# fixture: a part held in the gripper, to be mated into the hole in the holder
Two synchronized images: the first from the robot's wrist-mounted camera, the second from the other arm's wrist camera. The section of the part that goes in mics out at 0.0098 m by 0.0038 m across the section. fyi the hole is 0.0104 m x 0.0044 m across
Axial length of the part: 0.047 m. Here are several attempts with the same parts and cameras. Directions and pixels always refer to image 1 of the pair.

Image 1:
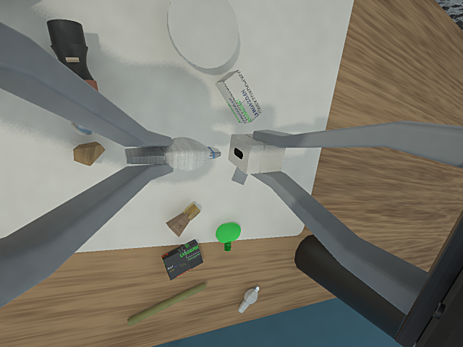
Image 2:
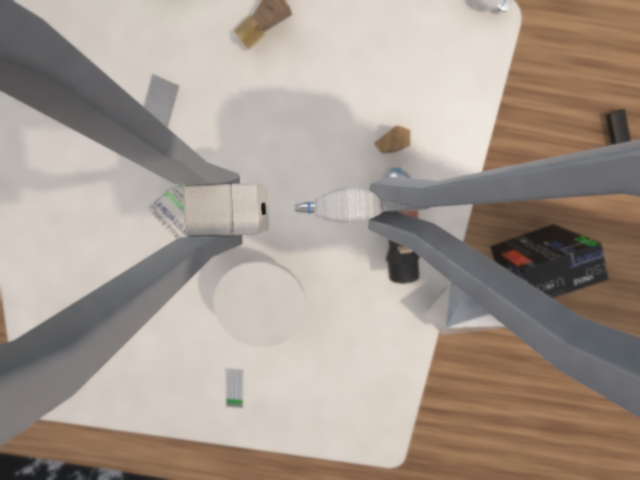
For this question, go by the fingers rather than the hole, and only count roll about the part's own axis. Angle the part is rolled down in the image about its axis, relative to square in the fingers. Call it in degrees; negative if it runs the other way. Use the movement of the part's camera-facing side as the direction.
26
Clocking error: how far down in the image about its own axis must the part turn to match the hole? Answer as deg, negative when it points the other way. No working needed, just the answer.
-5
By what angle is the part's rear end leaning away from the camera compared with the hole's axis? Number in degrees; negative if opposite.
0
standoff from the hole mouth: 11 mm

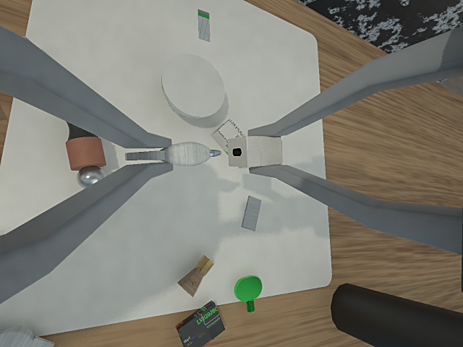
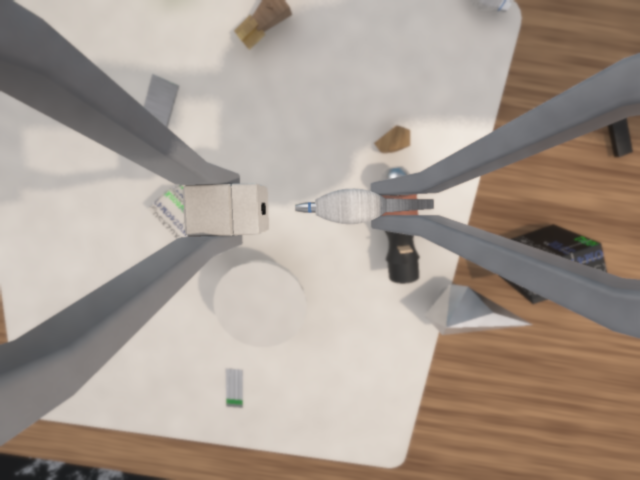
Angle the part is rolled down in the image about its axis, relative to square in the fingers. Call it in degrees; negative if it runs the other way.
0
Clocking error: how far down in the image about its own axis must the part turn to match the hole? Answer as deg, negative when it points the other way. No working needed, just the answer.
0
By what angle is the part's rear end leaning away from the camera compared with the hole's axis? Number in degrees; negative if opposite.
0
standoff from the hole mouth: 11 mm

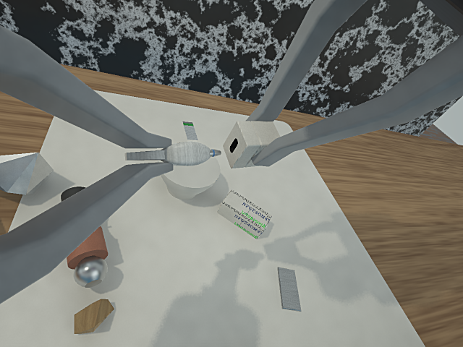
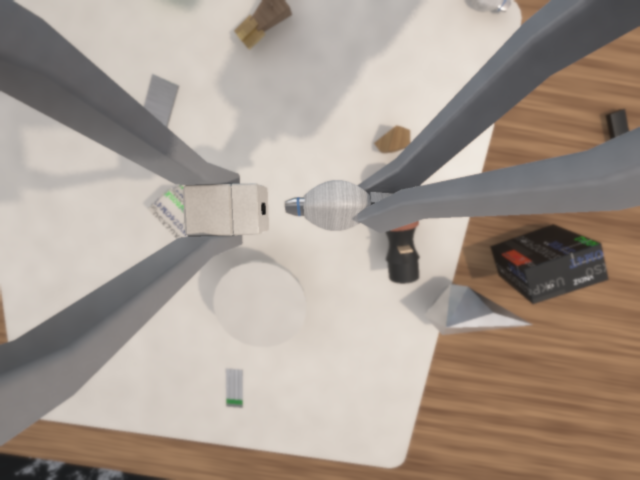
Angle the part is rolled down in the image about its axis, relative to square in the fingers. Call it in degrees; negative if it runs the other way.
-1
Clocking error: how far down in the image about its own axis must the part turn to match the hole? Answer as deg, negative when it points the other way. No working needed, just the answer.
-32
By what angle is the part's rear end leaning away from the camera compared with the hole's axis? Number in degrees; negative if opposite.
1
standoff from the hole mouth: 7 mm
